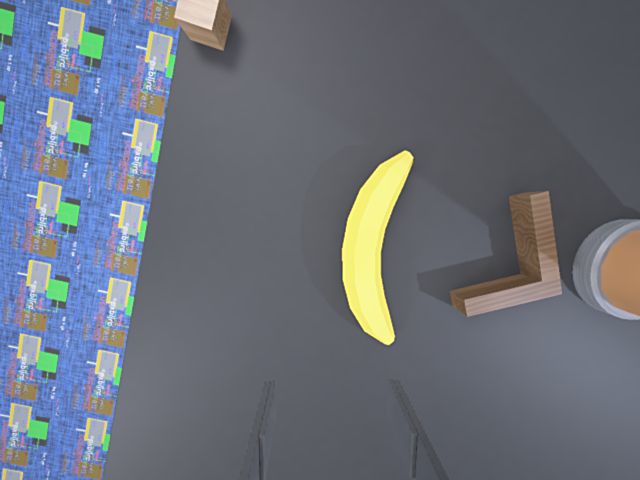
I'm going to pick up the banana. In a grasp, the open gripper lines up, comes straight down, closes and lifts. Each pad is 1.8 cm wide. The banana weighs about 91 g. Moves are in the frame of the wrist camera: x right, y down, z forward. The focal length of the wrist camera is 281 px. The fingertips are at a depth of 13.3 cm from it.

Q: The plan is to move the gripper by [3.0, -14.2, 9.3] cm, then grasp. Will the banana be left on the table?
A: Yes.

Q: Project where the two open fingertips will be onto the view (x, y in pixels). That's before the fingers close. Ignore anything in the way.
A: [331, 155] and [397, 156]

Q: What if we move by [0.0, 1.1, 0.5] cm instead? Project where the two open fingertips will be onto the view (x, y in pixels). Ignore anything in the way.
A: [277, 414] and [385, 412]

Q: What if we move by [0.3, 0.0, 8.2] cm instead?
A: [297, 337] and [366, 337]
